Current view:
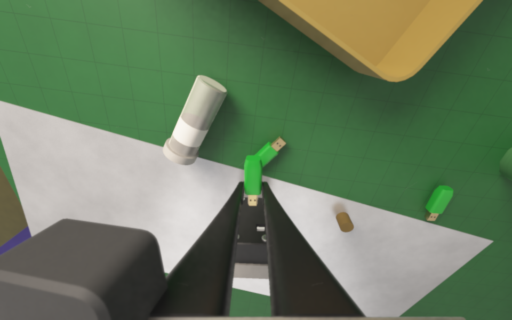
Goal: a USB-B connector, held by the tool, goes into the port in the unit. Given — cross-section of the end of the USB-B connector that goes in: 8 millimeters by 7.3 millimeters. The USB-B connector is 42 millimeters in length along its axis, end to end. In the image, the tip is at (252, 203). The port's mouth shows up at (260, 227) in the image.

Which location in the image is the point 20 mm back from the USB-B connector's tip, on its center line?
(253, 183)
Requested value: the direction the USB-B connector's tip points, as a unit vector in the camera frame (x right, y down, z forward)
[-0.02, 0.88, 0.47]
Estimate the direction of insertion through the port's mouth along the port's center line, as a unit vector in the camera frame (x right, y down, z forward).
[0.01, 0.88, 0.48]
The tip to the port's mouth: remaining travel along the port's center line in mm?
25.2 mm
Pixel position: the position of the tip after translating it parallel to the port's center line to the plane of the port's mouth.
(253, 225)
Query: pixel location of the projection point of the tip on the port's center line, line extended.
(260, 205)
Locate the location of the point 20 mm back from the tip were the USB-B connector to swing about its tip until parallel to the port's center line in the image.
(252, 183)
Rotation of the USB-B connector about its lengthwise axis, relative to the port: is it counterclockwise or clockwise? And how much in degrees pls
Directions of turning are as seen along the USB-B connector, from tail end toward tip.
Hard to tell from this view: probably between 4° clockwise and 30° counterclockwise. I'd look again from closer, or from another side.
